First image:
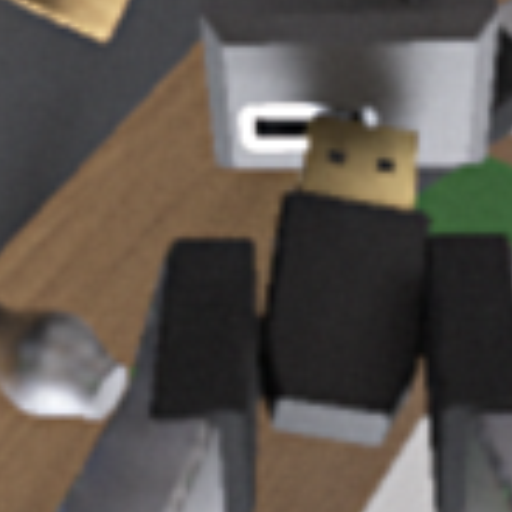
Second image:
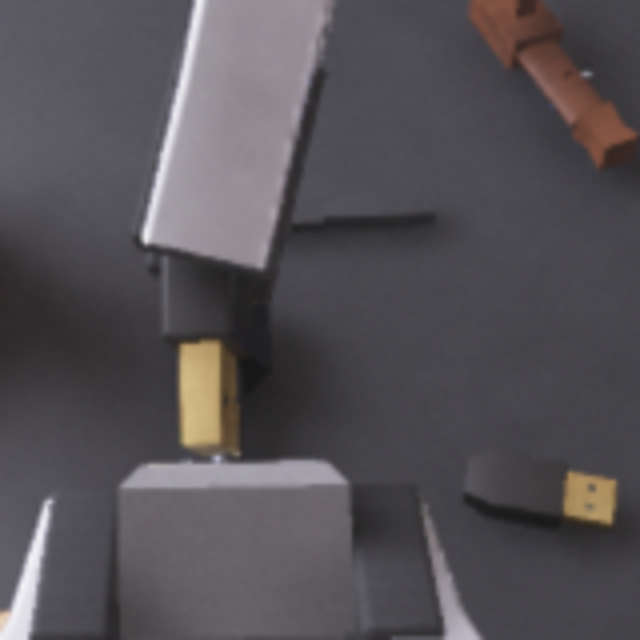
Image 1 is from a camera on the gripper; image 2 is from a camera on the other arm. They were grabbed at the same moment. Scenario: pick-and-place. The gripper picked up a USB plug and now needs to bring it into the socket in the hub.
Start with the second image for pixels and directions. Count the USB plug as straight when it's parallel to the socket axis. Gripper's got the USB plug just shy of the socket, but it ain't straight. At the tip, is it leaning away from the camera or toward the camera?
Toward

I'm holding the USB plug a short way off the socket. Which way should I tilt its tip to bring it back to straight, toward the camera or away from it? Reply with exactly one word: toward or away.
away

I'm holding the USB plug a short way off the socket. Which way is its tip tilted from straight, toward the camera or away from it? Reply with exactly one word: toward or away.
toward

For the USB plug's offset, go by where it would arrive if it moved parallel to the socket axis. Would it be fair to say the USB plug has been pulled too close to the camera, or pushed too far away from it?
pulled

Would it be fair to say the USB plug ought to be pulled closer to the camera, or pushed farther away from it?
pushed

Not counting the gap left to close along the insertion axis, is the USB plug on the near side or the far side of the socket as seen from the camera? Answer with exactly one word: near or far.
near
